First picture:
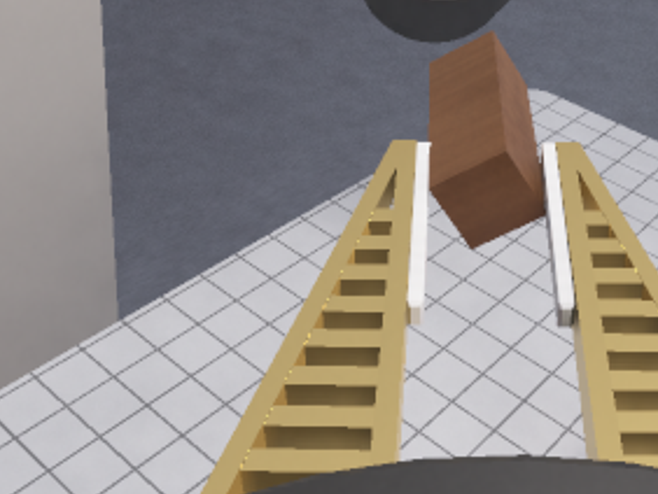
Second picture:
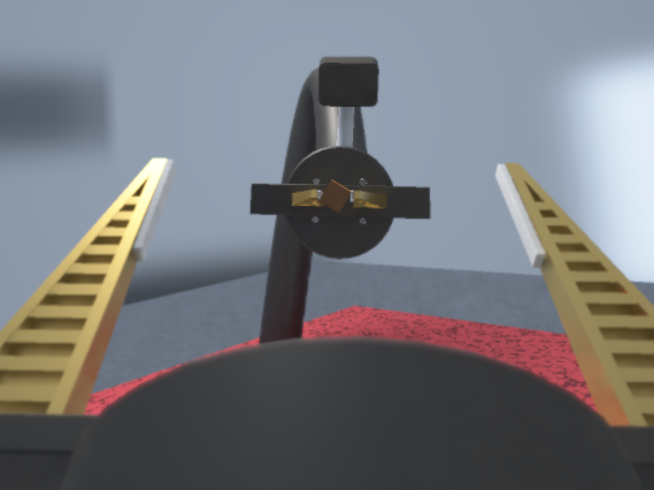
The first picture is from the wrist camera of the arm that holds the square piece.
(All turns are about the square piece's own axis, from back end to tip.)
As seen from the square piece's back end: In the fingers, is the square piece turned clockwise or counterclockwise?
Counterclockwise
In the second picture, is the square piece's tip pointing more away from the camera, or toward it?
Toward
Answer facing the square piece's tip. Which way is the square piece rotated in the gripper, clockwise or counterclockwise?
Clockwise
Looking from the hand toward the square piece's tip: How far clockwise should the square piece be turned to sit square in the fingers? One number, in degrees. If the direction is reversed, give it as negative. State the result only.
30
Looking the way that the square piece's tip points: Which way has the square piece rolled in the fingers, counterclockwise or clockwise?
Counterclockwise
